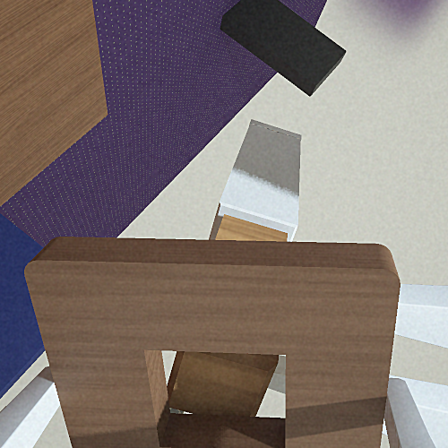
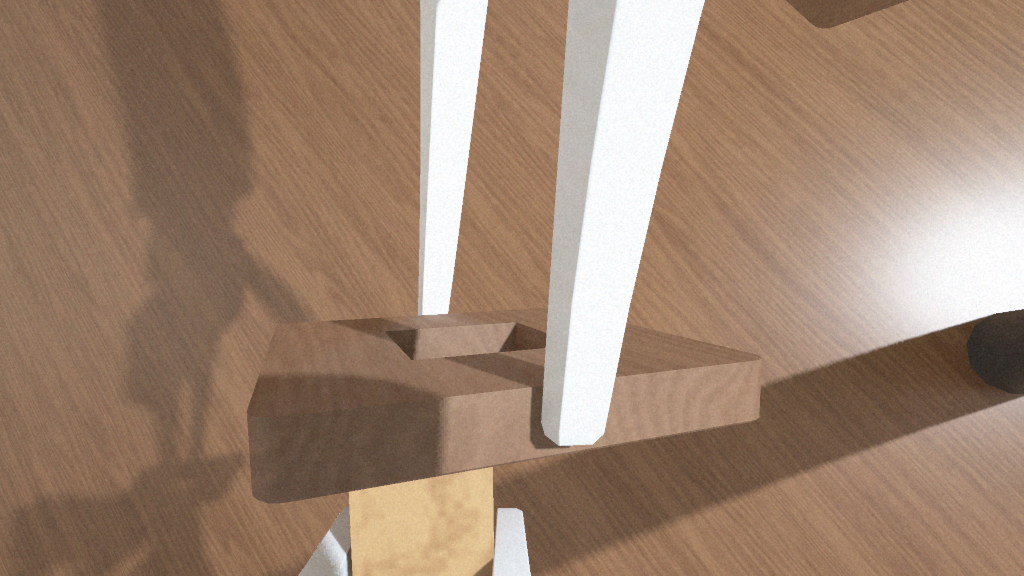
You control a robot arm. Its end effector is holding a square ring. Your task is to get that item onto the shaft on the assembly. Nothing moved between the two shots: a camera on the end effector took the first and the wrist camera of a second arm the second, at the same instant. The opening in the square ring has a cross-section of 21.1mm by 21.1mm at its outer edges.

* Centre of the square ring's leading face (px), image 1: (225, 371)
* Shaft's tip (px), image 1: (216, 389)
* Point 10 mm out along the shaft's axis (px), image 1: (205, 438)
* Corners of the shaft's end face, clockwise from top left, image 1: (185, 348), (268, 371), (245, 427), (167, 407)
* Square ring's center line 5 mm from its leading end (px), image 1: (220, 394)
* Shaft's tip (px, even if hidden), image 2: (426, 400)
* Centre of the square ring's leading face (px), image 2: (474, 386)
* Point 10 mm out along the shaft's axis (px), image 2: (424, 329)
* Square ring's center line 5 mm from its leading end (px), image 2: (474, 351)
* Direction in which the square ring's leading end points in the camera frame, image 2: [0.01, 0.99, 0.10]
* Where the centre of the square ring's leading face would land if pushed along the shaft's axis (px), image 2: (475, 399)
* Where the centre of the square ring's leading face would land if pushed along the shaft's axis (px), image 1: (226, 363)
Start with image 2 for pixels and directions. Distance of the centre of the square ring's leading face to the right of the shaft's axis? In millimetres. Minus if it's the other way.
6.7
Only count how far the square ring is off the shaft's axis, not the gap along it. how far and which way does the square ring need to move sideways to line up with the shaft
6.7 mm left
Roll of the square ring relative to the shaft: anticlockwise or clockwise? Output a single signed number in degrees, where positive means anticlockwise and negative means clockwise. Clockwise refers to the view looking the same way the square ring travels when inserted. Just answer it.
18
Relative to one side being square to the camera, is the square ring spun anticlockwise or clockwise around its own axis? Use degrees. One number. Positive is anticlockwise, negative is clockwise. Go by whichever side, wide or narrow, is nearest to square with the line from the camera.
17
